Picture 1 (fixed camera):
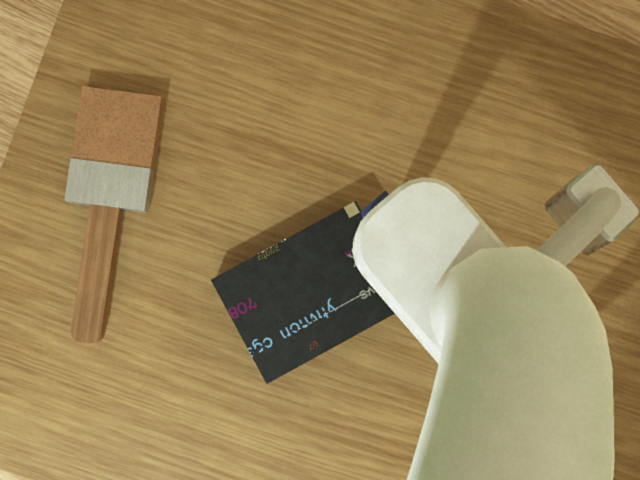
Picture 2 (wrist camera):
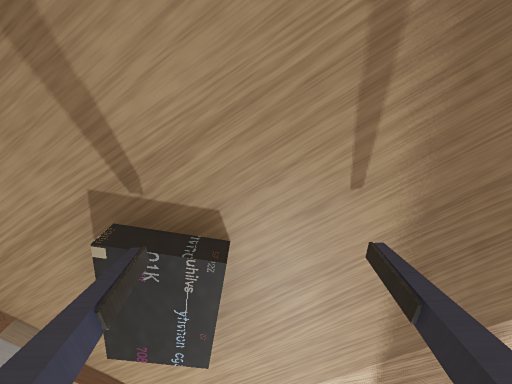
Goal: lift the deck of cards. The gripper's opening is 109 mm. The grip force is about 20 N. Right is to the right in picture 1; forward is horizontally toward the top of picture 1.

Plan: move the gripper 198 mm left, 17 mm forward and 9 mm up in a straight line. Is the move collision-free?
Yes
